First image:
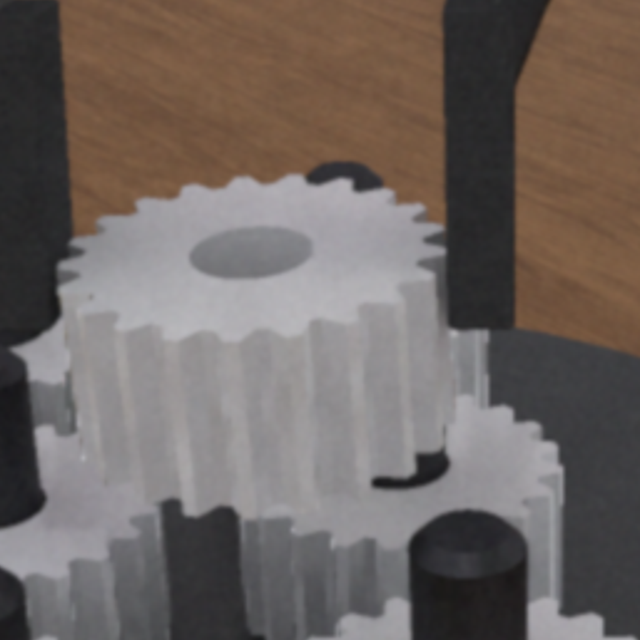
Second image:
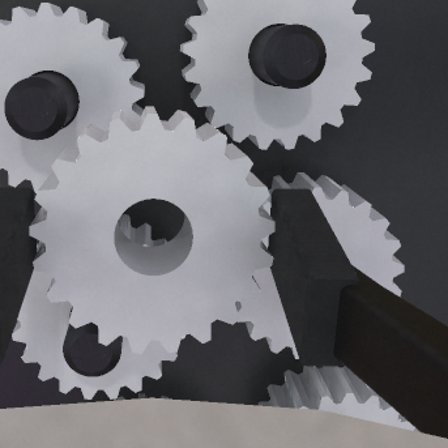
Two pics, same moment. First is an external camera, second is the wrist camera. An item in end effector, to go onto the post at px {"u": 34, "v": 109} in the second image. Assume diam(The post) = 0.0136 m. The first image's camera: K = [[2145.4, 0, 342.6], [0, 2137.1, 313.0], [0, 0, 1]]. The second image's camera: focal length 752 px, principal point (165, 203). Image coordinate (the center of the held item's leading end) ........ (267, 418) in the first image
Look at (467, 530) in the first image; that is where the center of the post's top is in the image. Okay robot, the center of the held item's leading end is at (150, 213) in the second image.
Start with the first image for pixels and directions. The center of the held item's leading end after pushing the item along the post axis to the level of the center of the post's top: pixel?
(268, 437)

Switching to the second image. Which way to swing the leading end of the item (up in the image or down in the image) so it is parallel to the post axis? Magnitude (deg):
1 deg up

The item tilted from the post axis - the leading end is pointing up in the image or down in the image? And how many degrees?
1 deg down

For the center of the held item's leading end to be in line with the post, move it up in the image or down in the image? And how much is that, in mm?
22 mm up

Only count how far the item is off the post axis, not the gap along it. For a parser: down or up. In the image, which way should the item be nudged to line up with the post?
up

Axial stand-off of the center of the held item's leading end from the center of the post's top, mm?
3 mm

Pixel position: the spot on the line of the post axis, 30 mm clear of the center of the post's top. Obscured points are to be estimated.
(7, 125)

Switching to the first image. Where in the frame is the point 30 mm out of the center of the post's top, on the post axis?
(462, 289)

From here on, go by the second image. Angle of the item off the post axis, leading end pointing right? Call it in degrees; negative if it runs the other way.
-1

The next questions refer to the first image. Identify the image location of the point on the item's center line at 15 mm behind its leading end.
(257, 309)

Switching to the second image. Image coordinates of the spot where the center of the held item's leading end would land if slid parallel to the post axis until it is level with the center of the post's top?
(151, 210)

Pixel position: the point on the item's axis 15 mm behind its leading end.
(152, 228)

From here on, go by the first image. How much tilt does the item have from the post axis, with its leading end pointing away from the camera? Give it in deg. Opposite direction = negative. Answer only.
+1

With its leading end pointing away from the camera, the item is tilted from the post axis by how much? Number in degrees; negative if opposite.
+1
